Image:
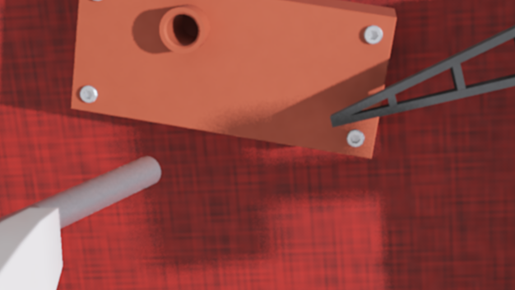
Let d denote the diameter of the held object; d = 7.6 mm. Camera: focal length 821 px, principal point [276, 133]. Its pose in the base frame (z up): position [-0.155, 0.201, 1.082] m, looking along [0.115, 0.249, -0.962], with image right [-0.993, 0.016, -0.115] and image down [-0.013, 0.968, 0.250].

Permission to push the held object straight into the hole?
Not yet. Tilt the held object's tail end 21 degrees to the right, pivoting on its tip. Shift the held object 5.7 mm to the right and 34.6 mm toward the top of the picture. Then push it straight in.

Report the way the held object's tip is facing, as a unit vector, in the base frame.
[-0.35, 0.00, -0.94]

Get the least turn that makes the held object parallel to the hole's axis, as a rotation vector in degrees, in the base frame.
[0, -21, 0]

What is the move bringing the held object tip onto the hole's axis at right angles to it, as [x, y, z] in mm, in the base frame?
[-6.3, -34.5, 0.0]
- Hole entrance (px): [181, 30]
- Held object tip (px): [148, 170]
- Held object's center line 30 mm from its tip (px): [72, 204]
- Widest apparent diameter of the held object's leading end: 29 px
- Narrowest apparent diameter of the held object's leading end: 22 px
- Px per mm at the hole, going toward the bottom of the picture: 3.6
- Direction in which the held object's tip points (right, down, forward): [0.46, -0.23, 0.86]
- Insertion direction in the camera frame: [0.11, -0.25, 0.96]
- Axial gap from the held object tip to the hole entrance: 18.2 mm
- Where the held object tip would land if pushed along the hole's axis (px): [165, 151]
